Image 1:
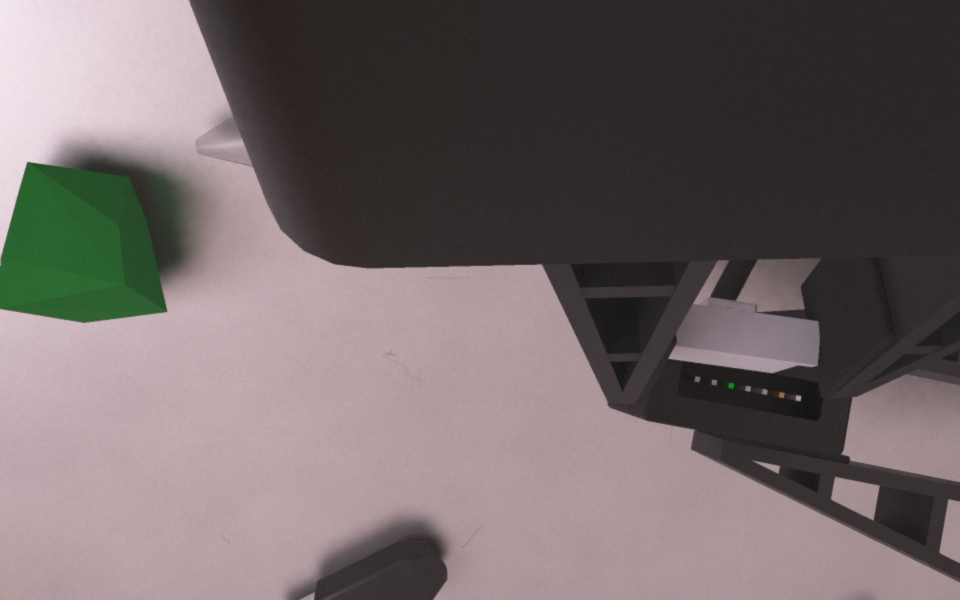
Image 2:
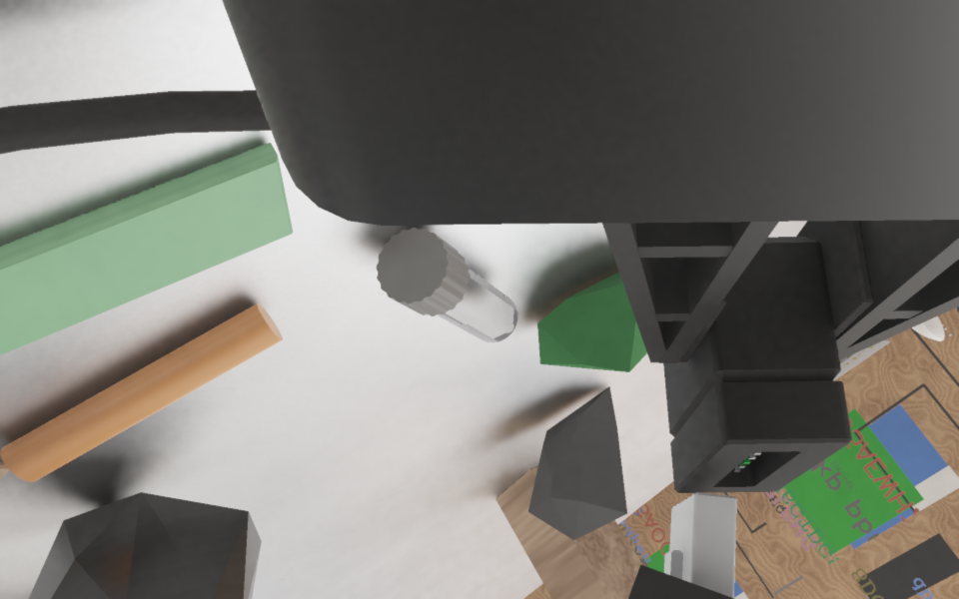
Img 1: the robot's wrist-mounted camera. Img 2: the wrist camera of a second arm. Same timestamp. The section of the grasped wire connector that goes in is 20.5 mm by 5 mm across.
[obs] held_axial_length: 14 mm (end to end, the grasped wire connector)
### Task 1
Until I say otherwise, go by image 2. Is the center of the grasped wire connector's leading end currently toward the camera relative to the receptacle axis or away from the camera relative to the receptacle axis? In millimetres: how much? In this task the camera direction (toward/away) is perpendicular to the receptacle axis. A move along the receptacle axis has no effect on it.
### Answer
7 mm away

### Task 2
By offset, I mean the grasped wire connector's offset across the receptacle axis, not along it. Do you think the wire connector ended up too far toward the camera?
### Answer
No

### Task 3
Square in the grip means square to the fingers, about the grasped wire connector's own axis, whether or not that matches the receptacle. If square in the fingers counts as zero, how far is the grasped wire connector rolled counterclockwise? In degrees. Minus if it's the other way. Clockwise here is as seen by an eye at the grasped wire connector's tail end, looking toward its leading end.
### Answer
-9

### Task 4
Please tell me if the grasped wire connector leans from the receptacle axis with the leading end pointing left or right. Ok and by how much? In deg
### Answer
8° right

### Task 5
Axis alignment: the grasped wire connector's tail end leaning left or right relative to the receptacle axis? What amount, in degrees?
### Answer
8° left

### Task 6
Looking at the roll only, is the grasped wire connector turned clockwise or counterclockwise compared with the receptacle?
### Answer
Counterclockwise

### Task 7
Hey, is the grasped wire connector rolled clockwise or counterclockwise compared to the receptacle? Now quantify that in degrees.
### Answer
2° counterclockwise

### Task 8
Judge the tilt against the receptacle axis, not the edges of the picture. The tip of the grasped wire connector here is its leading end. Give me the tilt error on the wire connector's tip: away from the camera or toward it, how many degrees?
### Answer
Toward the camera, 3°

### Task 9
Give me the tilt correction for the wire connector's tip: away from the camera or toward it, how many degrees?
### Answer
Away from the camera, 3°
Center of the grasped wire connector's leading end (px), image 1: [702, 345]
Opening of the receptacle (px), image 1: [751, 389]
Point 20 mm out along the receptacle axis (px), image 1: [812, 398]
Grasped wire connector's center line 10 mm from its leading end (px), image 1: [721, 335]
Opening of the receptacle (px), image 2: [753, 470]
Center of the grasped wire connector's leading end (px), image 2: [701, 501]
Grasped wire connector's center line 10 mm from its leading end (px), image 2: [698, 582]
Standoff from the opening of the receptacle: 2 mm
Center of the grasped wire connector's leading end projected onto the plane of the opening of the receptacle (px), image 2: [700, 485]
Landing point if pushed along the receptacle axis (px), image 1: [697, 345]

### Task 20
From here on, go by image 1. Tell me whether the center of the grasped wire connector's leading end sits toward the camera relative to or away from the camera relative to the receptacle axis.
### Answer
Toward
